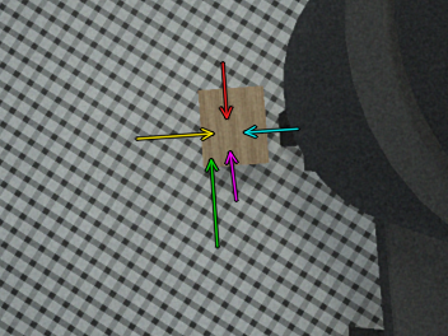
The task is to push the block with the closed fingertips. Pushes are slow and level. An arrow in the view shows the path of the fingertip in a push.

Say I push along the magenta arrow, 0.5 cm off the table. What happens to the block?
It slides along with almost no turn.
